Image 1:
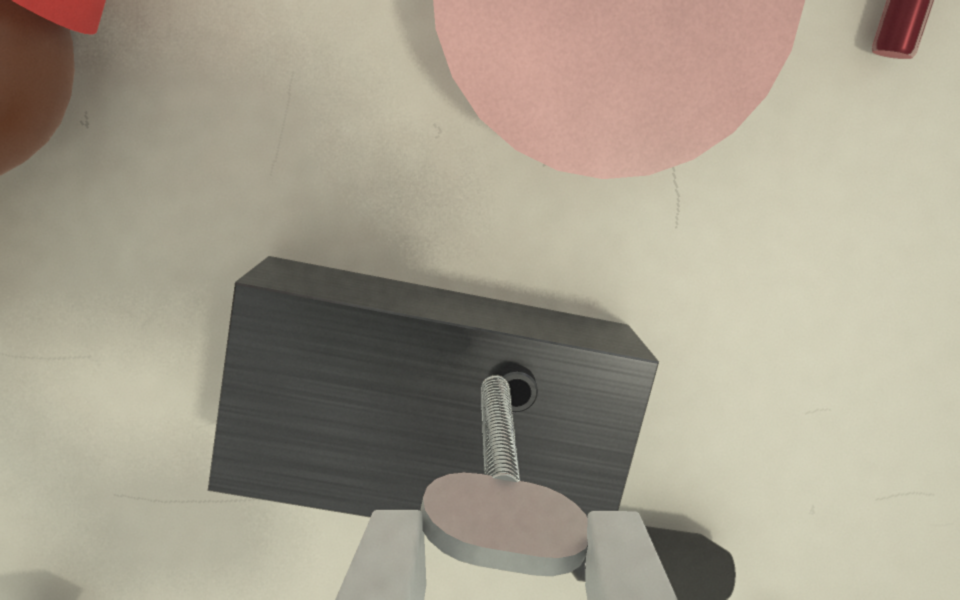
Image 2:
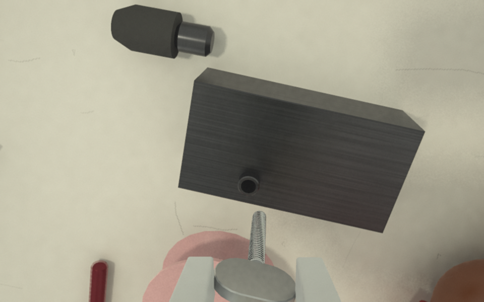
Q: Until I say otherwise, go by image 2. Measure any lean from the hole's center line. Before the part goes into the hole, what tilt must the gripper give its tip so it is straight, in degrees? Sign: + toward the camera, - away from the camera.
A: +6.0°

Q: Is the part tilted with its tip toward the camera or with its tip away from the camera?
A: It's tilted 6.0° with its tip away from the camera.

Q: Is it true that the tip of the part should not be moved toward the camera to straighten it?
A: No

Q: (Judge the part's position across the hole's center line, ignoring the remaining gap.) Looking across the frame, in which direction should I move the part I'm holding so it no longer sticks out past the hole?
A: To the left.

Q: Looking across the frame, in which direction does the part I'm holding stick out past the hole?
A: To the right.

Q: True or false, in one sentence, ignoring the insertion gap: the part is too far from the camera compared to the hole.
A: True, it is too far from the camera.
